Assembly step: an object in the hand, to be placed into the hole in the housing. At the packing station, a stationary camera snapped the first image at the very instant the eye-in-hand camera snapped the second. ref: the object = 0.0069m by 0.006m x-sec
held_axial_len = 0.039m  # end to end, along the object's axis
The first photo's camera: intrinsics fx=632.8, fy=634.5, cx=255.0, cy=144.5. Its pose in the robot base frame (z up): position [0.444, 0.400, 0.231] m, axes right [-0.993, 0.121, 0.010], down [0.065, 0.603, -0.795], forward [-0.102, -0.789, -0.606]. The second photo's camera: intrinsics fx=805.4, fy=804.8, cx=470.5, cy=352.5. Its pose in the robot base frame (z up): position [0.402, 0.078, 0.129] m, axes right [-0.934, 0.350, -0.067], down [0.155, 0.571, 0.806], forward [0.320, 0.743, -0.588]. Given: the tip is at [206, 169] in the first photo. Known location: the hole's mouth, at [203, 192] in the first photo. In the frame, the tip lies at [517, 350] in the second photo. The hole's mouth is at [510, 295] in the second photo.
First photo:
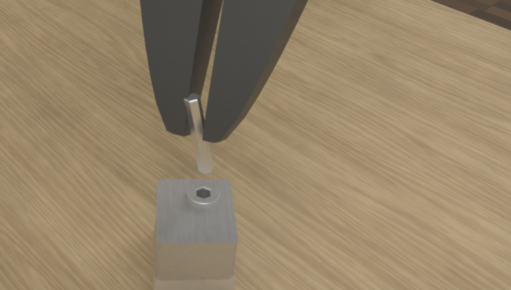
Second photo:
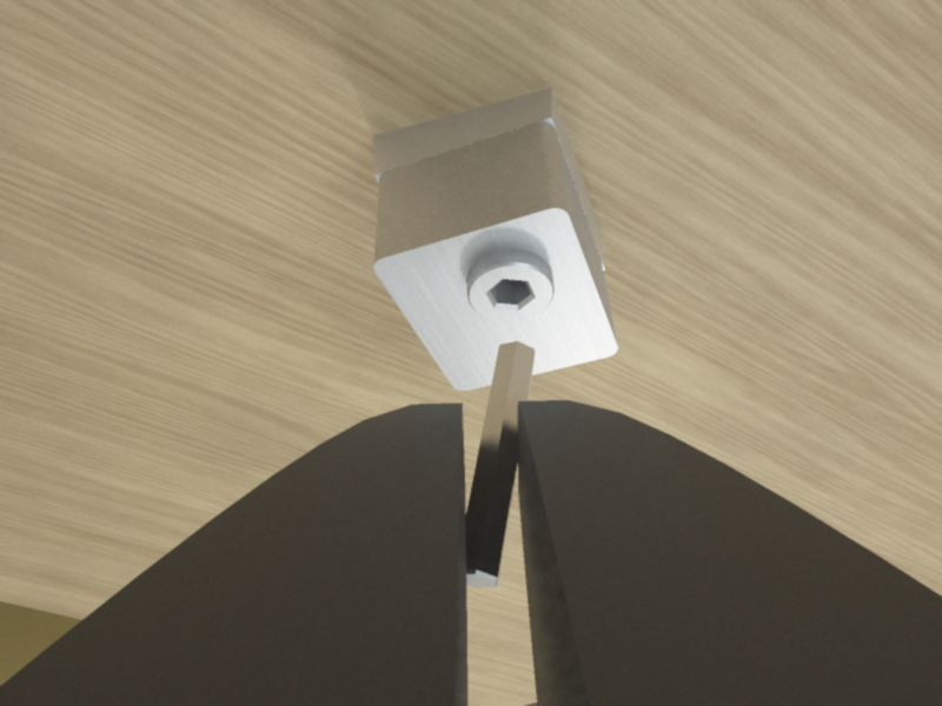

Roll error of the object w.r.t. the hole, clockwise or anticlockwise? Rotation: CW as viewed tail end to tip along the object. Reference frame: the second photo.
clockwise
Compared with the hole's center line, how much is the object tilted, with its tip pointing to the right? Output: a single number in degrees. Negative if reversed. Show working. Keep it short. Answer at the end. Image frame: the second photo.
Tip at [517, 350]
30 mm back along its center line: [487, 519]
If it were straight, that would be at [531, 516]
The difference has a component of 44.6 px to the left
At about 6.98 px/mm, that's 44.6 / 6.98 = 6.4 mm
Its tail end leans asin(6.4 / 30) = 12° that way, so its tip points to the right
Answer: 12
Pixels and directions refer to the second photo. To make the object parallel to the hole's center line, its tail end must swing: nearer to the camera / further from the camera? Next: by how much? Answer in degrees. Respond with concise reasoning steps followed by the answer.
If it were straight, the object would be seen about 52° from end-on
It's seen about 56° from end-on
Its tail end leans 56 - 52 = 4° further from the camera, so its tip points nearer to the camera
Answer: nearer, 4 degrees
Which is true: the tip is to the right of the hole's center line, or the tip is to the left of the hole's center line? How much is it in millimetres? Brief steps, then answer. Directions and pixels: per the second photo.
Tip at [517, 350], hole at [510, 295]
Gap along the axis ≈ 13.0 mm
Pushed straight in, it lands at [512, 292]
Its miss has a component of 1.7 px to the right
Scale that way ≈ 5.71 px/mm
Offset = 1.7 / 5.71 = 0.3 mm
Answer: right, 0.3 mm
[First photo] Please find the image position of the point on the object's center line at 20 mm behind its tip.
[199, 134]
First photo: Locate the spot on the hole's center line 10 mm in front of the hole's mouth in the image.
[204, 175]
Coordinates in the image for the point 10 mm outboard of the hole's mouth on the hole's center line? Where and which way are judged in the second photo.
[514, 339]
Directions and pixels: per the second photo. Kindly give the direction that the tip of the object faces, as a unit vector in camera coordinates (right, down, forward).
[0.18, -0.82, 0.55]
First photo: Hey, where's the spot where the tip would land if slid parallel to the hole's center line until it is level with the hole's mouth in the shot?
[204, 191]
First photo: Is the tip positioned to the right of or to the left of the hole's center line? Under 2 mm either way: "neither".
neither
